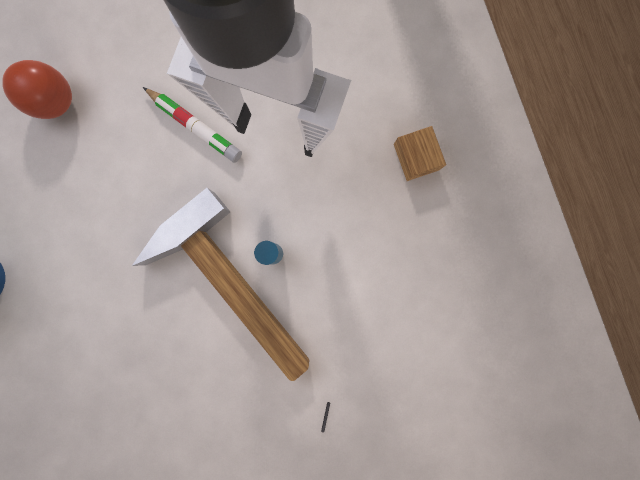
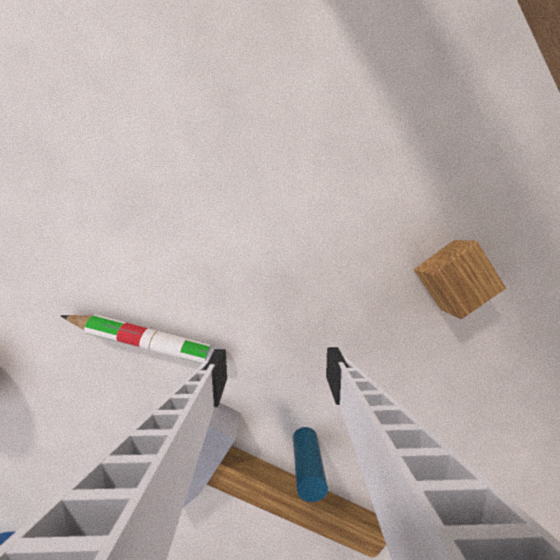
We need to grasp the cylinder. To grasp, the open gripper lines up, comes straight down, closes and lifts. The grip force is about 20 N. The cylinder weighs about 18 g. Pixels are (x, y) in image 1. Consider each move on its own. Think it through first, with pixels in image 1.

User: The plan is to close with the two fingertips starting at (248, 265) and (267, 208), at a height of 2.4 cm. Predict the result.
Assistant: Way in: clear.
The fingers overlap it by 2.2 cm from their tips.
They meet a corner or a slope.
That's too steep for friction to hold.
Answer: It slips out as the fingers close.

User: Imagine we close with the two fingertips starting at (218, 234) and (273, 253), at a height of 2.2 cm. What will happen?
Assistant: Way in: a finger hits the cylinder at (274, 243).
Answer: A finger hits the cylinder on the way in.

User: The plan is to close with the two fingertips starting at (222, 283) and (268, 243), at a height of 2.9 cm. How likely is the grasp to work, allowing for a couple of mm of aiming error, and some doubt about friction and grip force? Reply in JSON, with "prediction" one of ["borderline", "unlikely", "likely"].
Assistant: Way in: a finger hits the cylinder at (275, 244).
Answer: {"prediction": "unlikely"}

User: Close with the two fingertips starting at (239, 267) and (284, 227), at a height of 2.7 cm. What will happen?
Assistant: Way in: clear.
The fingers overlap it by 1.9 cm from their tips.
Width at the pads: 2.3 cm
Once gripped, the pads press on it head-on.
Weight: about 18 g
Center of mass: (269, 253), 0.7 cm horizontally from the middle of where it's gripped
The pads can hold that.
Answer: It's held firmly, and lifts cleanly.

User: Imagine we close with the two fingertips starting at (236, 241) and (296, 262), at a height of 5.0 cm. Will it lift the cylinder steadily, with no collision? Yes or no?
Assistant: Way in: clear.
Between the pads: nothing. They close 0.4 cm short of it.
Answer: No
